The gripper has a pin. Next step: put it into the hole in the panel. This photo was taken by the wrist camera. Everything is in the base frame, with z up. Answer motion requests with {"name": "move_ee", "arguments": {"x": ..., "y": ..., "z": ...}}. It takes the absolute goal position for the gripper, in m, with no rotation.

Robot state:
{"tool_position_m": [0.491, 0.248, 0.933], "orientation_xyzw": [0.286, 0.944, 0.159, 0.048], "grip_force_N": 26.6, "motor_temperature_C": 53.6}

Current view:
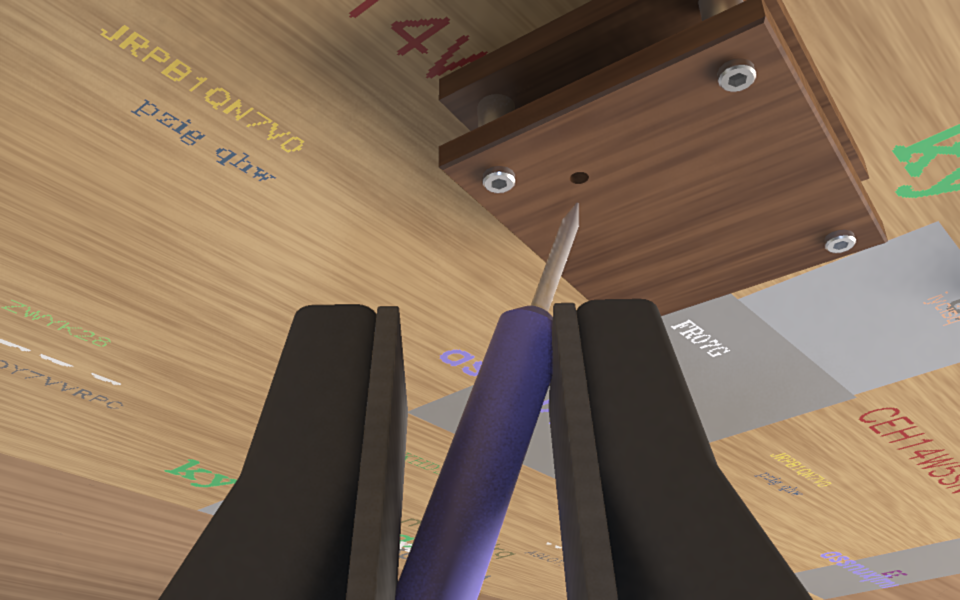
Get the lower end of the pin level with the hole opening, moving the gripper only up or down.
{"name": "move_ee", "arguments": {"x": 0.491, "y": 0.248, "z": 0.927}}
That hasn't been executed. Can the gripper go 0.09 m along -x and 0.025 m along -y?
{"name": "move_ee", "arguments": {"x": 0.401, "y": 0.223, "z": 0.933}}
